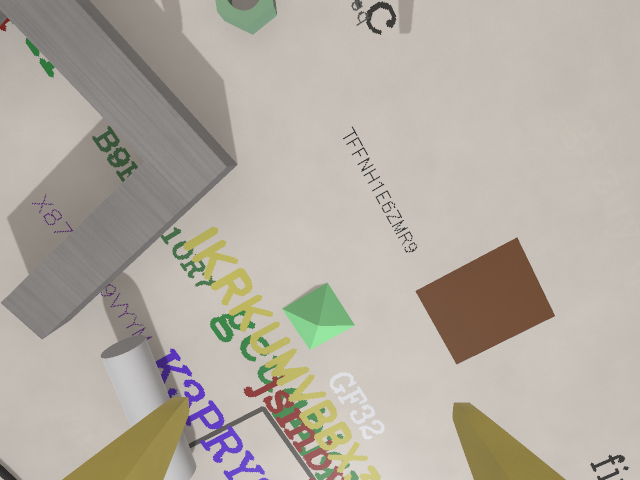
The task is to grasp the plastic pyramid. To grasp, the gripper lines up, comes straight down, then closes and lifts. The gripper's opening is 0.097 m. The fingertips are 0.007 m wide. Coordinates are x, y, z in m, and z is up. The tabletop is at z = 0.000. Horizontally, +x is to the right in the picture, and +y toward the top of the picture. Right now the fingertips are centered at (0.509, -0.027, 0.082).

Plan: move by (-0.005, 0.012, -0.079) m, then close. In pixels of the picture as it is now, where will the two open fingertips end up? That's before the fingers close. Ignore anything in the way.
(226, 293) and (401, 296)

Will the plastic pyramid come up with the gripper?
No

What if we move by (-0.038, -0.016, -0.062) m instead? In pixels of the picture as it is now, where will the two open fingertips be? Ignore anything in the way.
(160, 355) and (341, 358)
